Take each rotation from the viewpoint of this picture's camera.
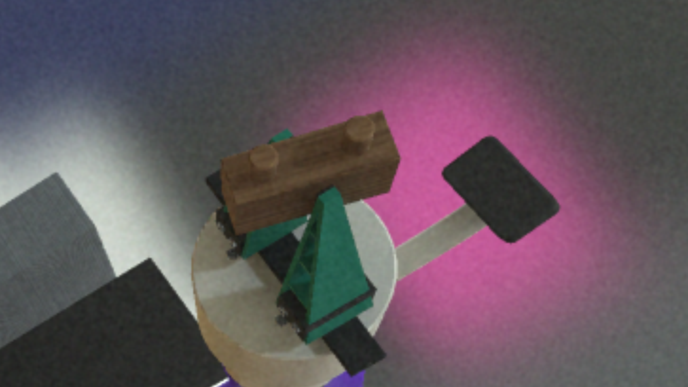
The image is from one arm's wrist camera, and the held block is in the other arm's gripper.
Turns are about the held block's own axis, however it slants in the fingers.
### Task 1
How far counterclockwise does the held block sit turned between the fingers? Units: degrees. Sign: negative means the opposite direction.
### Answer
-17
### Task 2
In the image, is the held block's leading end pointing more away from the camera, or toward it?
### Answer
Toward
